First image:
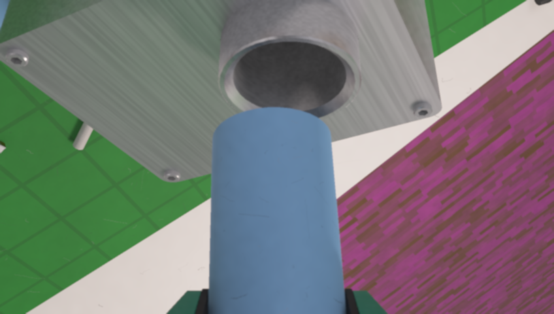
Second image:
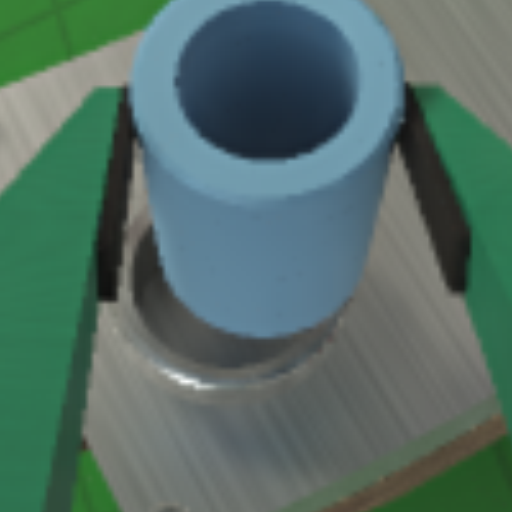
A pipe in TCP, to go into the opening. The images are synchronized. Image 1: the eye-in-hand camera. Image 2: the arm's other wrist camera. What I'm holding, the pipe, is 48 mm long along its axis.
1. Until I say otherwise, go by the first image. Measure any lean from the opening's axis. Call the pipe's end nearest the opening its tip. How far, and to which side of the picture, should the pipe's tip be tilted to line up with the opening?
2° to the right
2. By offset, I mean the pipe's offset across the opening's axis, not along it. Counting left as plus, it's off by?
4.2 mm
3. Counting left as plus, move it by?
-4.2 mm
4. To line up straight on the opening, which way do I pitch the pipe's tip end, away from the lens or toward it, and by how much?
Away from the lens, 2°
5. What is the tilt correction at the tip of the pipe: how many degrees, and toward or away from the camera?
2° away from the camera
